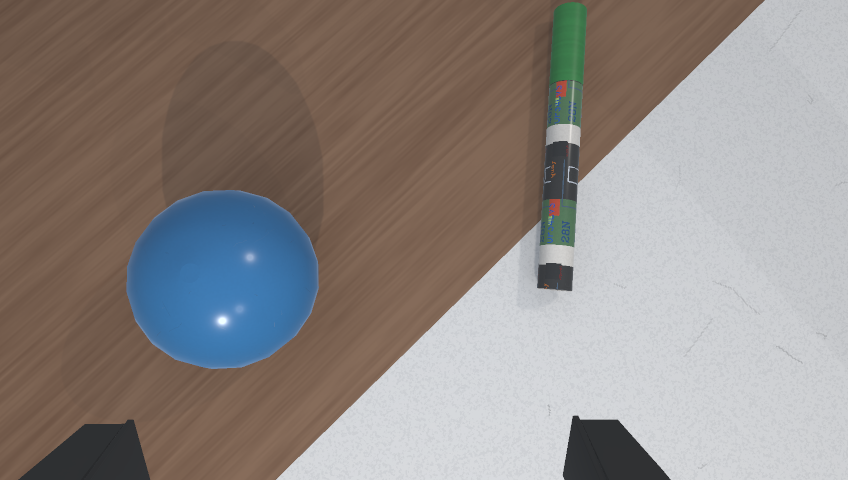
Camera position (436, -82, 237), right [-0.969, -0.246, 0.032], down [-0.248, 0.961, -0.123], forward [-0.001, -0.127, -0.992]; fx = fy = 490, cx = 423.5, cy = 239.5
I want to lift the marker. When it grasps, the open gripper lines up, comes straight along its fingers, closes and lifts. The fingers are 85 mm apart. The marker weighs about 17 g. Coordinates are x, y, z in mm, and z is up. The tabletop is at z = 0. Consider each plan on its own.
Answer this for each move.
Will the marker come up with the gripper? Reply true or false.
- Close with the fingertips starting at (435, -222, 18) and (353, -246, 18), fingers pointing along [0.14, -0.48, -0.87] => false
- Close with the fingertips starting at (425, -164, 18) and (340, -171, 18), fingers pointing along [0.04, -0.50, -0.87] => false
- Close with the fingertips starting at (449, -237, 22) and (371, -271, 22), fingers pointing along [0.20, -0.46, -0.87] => false
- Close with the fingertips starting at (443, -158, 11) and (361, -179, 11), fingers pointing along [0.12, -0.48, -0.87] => true
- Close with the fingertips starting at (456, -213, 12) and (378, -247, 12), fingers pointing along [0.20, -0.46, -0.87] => true
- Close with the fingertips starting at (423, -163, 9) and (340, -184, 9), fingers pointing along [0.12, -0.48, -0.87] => true
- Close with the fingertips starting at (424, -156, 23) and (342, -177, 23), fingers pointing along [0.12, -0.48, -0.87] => false
